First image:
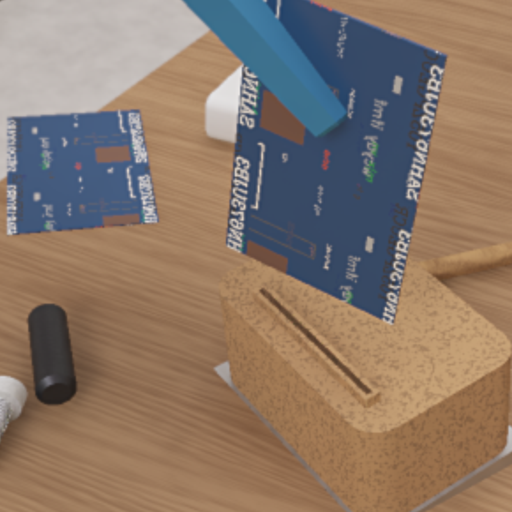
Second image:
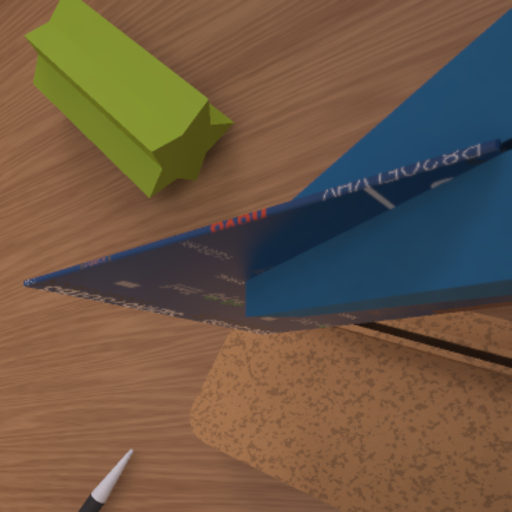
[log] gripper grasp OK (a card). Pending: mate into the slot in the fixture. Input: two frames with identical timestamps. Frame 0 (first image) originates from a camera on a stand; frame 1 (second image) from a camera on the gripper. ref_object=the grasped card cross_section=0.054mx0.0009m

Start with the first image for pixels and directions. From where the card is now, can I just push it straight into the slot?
Not yet. Tilt the card's tail end 10° left, pivoting on its tip. Roll it 25° clockwise, as seen from its tail end. Then guide it straight in.
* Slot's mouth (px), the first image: (312, 338)
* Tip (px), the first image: (308, 284)
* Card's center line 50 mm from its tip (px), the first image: (329, 137)
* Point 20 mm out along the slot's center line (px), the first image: (308, 285)
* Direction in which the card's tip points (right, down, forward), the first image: [-0.17, 0.81, 0.57]
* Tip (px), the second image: (395, 317)
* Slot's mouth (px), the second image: (403, 334)
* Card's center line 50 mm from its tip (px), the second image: (301, 282)
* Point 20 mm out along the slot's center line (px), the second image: (395, 317)
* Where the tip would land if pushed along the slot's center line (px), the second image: (404, 334)
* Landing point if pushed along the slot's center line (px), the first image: (312, 337)
